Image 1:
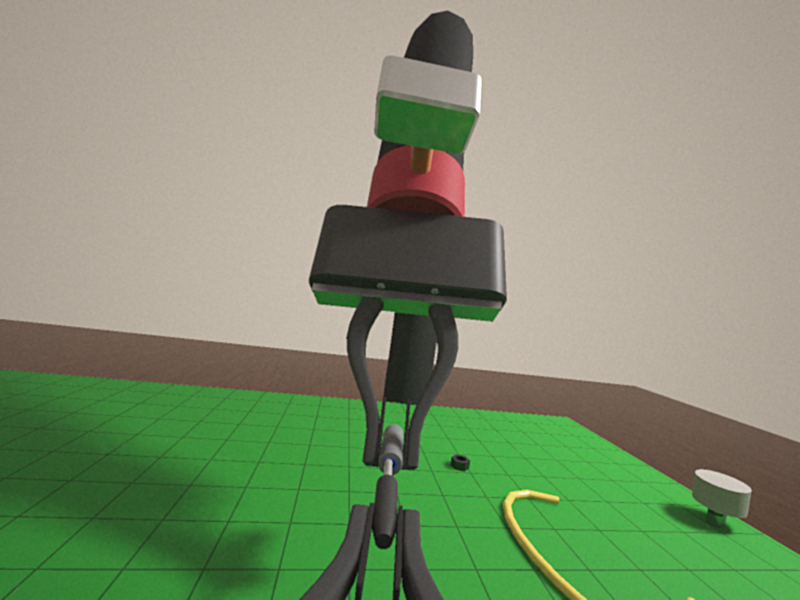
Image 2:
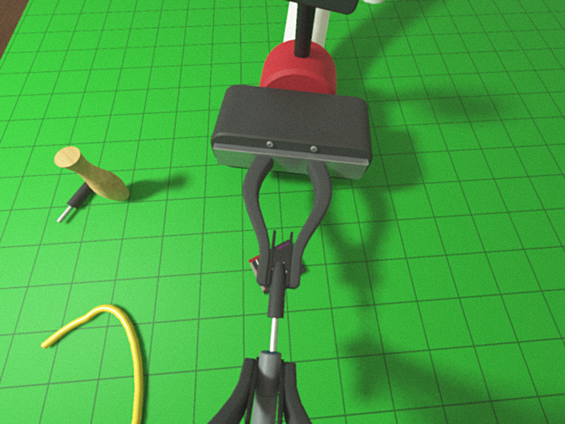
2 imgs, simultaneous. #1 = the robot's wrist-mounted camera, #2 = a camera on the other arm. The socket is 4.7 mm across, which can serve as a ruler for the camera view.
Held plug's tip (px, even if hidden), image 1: [388, 462]
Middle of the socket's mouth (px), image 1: [390, 464]
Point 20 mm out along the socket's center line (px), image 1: [388, 484]
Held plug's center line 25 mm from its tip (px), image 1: [386, 494]
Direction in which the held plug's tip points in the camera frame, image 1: [-0.02, -0.12, 0.99]
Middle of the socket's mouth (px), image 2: [270, 352]
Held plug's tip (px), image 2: [272, 352]
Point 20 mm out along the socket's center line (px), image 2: [274, 314]
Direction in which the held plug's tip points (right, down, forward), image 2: [-0.06, 0.89, -0.45]
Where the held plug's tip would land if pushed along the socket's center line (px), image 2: [272, 352]
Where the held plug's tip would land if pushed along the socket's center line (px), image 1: [388, 461]
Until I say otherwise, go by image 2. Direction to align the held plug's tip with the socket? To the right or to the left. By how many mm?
Left, 1 mm
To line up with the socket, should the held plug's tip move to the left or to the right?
Left
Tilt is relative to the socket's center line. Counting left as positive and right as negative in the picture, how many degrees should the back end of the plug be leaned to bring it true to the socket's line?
-2°
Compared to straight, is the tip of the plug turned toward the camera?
Yes
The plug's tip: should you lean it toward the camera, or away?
away
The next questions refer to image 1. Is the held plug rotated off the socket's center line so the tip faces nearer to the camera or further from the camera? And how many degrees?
Nearer, 7°
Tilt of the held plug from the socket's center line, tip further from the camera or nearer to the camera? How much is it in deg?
Nearer, 7°
